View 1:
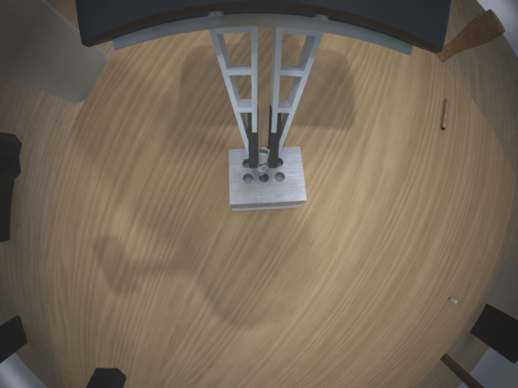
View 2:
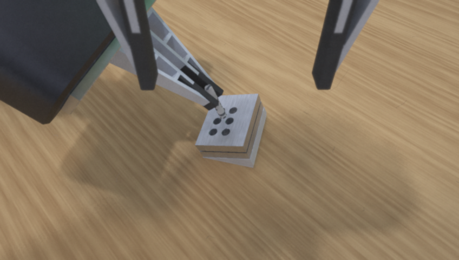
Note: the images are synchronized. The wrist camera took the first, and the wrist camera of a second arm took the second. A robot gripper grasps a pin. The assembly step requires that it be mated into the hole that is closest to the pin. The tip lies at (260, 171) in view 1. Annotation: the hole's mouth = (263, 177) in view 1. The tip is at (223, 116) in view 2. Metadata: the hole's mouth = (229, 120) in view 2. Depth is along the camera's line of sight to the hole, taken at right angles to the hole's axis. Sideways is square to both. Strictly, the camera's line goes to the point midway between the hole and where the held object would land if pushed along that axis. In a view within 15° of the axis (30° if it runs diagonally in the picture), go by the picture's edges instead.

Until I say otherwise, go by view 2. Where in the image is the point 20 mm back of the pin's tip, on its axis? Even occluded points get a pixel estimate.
(214, 98)

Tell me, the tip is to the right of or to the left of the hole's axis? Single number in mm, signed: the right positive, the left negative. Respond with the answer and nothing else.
-2.4

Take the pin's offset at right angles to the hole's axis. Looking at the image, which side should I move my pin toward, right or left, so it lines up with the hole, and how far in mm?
Right, 2.4 mm

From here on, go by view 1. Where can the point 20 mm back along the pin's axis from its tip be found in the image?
(262, 159)

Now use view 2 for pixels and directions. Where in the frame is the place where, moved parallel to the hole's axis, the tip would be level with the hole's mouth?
(227, 123)

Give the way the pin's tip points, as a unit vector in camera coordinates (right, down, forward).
[0.35, 0.64, 0.68]

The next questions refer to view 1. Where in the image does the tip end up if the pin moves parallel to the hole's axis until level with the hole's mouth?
(260, 175)

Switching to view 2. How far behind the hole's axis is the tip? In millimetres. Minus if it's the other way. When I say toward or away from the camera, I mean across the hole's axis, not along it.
-1.0

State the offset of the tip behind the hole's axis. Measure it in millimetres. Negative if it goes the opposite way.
-1.0

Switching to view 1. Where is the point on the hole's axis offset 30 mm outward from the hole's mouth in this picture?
(265, 160)

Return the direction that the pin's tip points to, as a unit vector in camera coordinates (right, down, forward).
[-0.05, 0.26, 0.96]

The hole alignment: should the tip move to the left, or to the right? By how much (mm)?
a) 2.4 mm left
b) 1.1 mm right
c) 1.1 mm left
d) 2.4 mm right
d

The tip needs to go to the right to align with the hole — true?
yes

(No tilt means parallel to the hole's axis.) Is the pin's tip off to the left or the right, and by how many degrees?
The left, 2.1°
